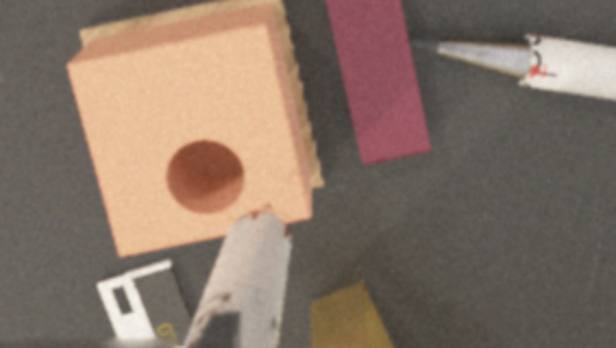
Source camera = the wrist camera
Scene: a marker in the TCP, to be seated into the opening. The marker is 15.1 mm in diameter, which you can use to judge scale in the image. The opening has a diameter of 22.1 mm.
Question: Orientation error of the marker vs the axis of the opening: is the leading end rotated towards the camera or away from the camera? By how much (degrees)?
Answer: away, 10.3 deg
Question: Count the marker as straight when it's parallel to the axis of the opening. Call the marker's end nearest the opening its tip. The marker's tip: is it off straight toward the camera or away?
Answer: Away, by 10.3°.
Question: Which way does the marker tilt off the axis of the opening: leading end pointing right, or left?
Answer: right
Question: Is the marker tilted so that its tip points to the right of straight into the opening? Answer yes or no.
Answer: yes
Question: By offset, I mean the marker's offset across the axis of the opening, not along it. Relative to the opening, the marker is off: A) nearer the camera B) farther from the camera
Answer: B
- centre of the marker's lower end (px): (268, 205)
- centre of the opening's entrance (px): (205, 177)
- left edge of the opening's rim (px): (166, 169)
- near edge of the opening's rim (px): (213, 140)
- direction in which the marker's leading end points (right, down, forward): [-0.01, 0.00, 1.00]
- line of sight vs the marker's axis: 14.1 deg
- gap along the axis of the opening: 3.6 mm
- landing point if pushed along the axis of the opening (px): (268, 200)
